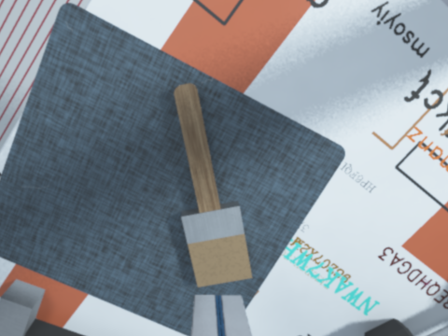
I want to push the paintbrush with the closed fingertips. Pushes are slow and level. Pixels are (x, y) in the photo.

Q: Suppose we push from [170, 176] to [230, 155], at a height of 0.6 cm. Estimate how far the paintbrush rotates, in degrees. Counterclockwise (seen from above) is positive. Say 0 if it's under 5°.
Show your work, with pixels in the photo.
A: In the photo, it goes mostly right.
The center of mass is at [210, 210].
The push's line passes above the center of mass.
Pushing right, above the center of mass, turns it clockwise.
Answer: -29
